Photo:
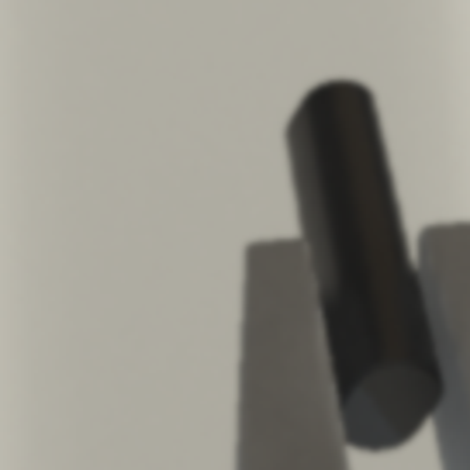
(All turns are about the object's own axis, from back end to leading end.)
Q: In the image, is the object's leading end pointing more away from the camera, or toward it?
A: away
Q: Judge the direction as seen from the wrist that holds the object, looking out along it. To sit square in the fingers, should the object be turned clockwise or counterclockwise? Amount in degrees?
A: counterclockwise, 28°
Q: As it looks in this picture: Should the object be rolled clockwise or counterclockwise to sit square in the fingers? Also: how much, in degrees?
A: counterclockwise, 28°
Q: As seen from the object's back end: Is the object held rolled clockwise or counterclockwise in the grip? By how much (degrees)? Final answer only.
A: clockwise, 28°
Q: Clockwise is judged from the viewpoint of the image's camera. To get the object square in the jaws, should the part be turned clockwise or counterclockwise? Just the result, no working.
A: counterclockwise
